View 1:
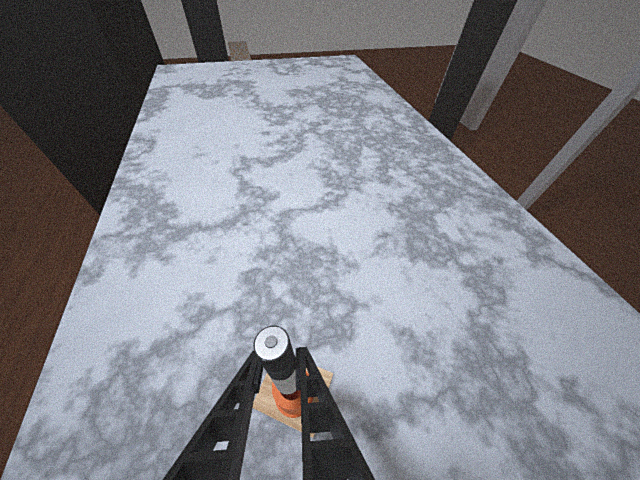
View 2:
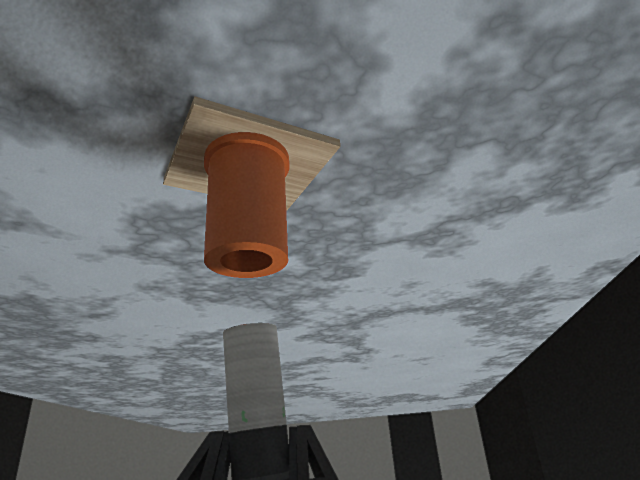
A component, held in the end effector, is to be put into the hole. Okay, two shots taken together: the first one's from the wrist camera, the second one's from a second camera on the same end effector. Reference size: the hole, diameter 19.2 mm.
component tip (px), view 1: (288, 379)
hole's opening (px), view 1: (291, 386)
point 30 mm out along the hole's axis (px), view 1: (289, 378)
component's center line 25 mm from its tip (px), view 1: (282, 367)
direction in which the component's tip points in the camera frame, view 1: [0.06, 0.68, 0.74]
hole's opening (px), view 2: (246, 261)
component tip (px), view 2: (249, 328)
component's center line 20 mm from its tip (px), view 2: (254, 389)
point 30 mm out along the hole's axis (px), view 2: (246, 341)
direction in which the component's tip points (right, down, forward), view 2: [-0.14, -0.91, 0.38]
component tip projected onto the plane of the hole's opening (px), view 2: (250, 261)
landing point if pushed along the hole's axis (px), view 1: (290, 386)
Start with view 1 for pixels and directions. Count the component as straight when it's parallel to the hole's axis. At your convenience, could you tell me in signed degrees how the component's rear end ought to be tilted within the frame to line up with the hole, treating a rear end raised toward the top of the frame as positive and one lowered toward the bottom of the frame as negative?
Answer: -4°
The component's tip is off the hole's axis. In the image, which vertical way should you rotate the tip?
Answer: Up
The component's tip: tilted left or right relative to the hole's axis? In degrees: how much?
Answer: right, 5°
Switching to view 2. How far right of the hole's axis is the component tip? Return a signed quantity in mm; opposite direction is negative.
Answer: 1.3
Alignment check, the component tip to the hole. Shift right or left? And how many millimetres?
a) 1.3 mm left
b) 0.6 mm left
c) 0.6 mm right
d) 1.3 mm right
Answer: a
